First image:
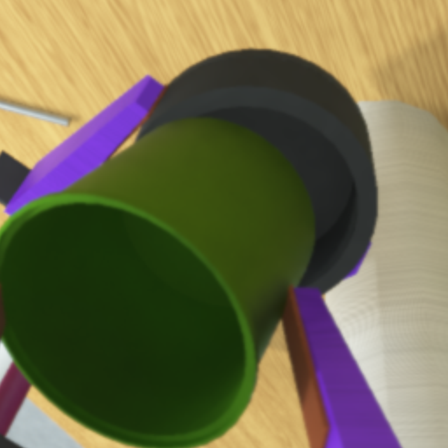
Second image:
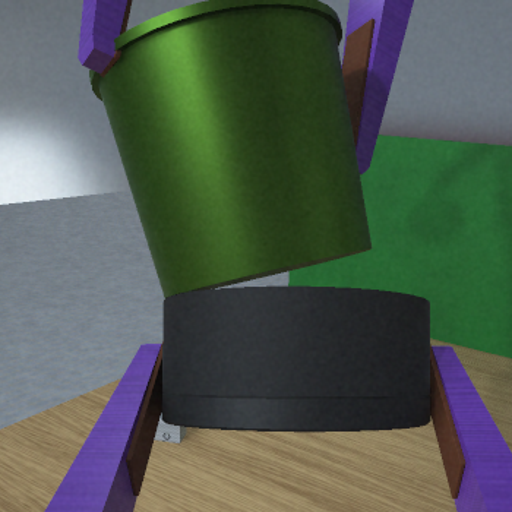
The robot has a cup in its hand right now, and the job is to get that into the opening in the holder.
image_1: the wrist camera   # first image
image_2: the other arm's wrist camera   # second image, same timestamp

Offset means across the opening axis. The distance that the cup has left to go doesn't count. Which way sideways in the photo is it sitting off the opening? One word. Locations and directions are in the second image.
left

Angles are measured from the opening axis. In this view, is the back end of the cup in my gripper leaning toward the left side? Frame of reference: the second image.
Yes

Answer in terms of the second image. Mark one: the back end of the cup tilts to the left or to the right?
left

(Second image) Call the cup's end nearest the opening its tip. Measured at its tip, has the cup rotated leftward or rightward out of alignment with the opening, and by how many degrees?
Rightward, 14°

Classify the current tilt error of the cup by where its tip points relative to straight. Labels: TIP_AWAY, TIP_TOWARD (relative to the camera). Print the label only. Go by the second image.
TIP_AWAY

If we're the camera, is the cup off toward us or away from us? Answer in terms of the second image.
toward us
